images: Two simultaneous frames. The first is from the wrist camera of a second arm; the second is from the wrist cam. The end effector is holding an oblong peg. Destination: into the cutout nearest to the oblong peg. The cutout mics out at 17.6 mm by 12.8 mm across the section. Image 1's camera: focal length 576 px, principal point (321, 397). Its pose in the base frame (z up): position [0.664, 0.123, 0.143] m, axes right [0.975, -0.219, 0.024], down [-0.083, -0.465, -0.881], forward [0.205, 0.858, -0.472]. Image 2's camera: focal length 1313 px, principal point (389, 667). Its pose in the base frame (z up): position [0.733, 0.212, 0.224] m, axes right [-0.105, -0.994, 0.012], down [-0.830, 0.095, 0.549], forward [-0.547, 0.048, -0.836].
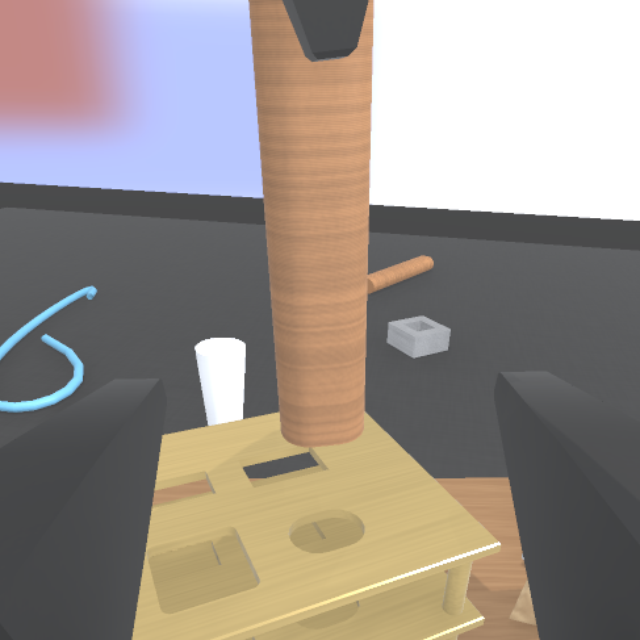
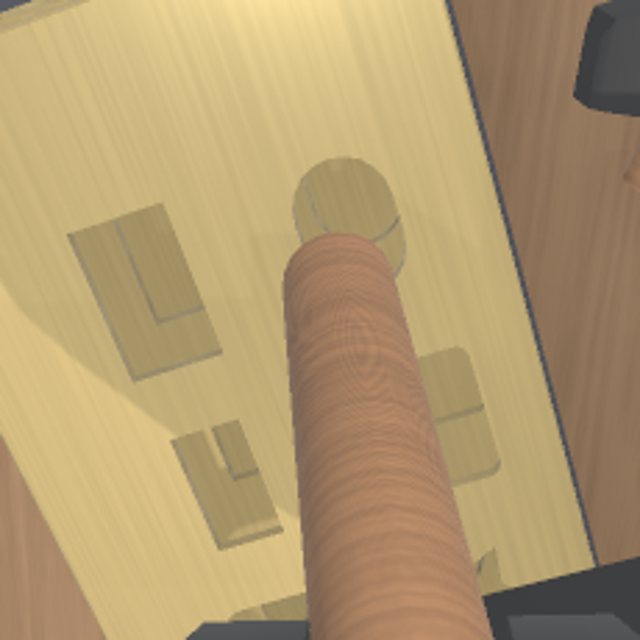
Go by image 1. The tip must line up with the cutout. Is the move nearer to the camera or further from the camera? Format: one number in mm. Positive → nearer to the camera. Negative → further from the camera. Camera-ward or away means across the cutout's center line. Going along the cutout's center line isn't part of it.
+1
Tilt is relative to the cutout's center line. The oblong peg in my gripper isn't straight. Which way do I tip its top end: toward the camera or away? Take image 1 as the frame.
Away from the camera.
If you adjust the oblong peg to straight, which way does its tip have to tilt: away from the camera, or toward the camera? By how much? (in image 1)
Toward the camera, 5 degrees
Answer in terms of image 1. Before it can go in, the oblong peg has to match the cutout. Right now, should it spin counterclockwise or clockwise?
counterclockwise
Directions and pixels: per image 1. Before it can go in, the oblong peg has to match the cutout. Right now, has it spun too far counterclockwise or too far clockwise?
clockwise
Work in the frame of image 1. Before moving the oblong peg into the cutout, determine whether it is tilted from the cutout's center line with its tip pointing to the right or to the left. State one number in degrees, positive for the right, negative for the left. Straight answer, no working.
+2
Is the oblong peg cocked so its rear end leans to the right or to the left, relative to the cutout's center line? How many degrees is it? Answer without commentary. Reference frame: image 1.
Left, 2°
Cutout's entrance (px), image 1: (327, 530)
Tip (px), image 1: (322, 427)
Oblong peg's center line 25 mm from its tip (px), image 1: (319, 315)
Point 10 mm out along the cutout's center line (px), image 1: (328, 494)
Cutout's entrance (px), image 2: (349, 229)
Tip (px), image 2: (339, 309)
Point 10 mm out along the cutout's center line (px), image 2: (348, 251)
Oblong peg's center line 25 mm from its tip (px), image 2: (356, 408)
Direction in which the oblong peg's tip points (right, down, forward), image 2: [-0.09, -0.59, 0.80]
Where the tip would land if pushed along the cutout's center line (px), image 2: (343, 242)
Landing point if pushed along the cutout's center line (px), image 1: (319, 528)
